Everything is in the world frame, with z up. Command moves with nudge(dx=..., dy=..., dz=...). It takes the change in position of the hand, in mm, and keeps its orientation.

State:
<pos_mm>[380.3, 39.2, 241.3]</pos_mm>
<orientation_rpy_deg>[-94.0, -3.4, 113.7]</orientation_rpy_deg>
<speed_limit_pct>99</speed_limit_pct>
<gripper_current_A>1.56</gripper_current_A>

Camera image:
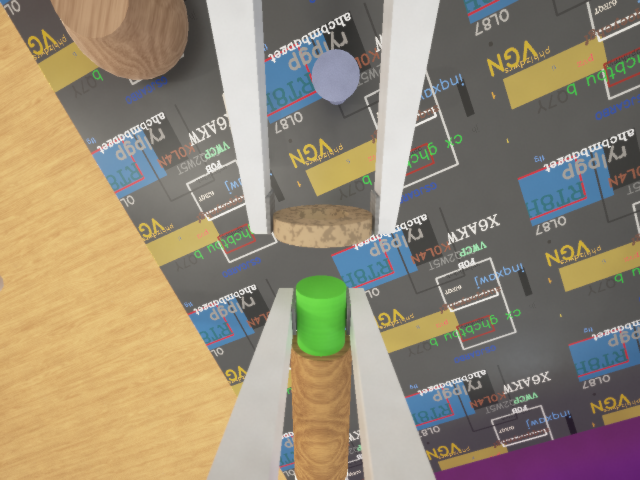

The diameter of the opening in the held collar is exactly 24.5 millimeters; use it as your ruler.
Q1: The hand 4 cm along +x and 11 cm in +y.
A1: nudge(dx=40.0, dy=110.0, dz=0.0)

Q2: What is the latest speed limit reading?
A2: 99%
